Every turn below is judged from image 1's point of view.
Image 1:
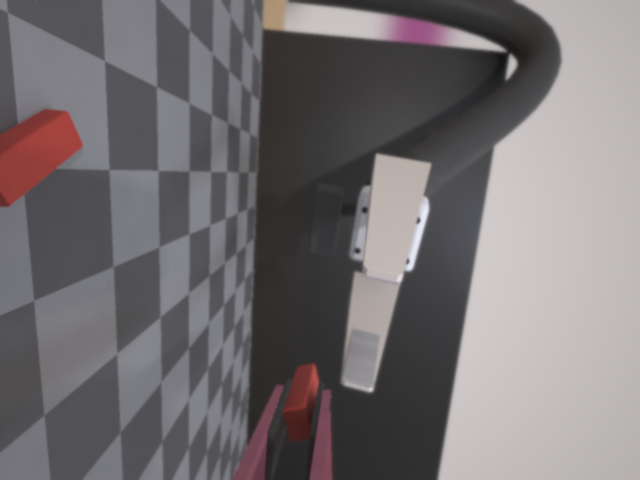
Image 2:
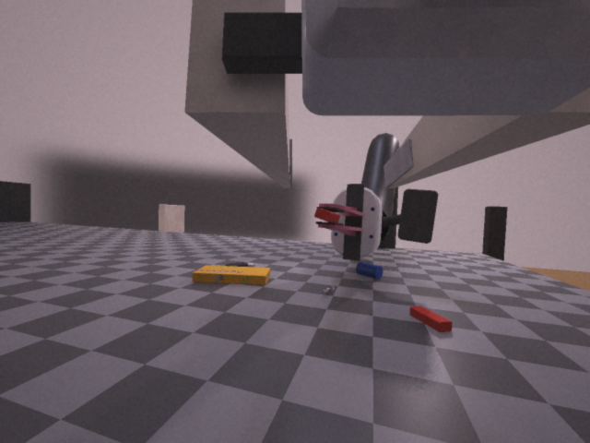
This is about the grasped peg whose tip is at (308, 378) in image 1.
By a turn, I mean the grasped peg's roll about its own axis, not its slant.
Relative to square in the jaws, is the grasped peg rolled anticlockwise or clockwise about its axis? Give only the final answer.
anticlockwise
